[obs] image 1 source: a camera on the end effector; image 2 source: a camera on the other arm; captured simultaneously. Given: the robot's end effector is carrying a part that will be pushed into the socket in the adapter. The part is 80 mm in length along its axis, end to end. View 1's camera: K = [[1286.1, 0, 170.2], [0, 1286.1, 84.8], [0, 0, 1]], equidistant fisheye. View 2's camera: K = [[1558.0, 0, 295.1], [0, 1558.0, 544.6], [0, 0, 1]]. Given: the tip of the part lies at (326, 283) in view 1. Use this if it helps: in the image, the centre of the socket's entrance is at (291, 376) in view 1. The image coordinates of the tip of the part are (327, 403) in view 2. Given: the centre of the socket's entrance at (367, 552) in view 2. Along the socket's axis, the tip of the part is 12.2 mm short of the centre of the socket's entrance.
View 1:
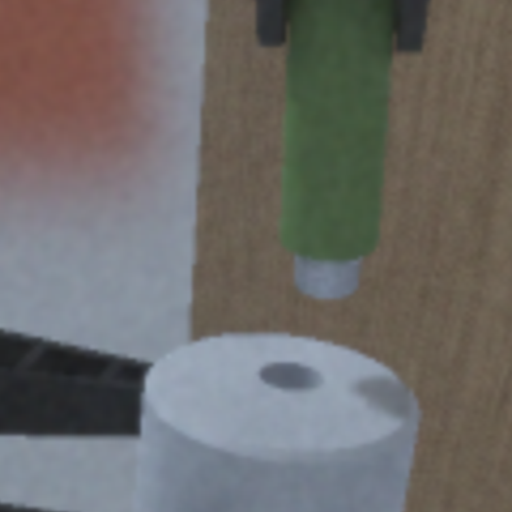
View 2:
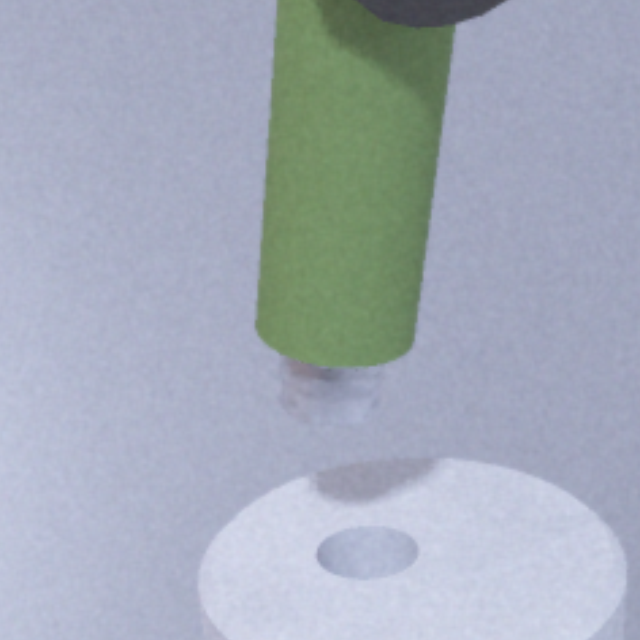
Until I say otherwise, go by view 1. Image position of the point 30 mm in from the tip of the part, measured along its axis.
(339, 53)
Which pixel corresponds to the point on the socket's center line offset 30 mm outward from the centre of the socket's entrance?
(320, 147)
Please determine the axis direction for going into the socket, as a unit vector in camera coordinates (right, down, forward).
[-0.09, 0.97, 0.22]
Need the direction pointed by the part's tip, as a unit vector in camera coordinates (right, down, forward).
[0.00, 0.94, 0.35]
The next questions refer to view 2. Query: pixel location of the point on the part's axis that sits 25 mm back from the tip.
(359, 83)
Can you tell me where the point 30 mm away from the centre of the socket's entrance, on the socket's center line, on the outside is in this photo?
(349, 188)
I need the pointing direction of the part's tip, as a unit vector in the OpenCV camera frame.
[-0.08, 0.83, 0.56]
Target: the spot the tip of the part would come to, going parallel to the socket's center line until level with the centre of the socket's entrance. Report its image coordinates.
(336, 537)
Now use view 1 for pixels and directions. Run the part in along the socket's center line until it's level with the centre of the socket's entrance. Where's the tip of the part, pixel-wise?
(314, 372)
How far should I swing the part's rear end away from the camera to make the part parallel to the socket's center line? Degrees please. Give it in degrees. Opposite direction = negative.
8
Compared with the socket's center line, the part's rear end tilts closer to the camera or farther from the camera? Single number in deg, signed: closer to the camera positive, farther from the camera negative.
8
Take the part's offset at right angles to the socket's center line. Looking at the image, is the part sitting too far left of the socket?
No
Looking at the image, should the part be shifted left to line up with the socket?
Yes
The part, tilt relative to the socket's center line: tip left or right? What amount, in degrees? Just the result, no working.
Right, 3°
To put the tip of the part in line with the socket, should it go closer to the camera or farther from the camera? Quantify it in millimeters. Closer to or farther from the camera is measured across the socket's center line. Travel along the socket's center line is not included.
Closer, 2.2 mm
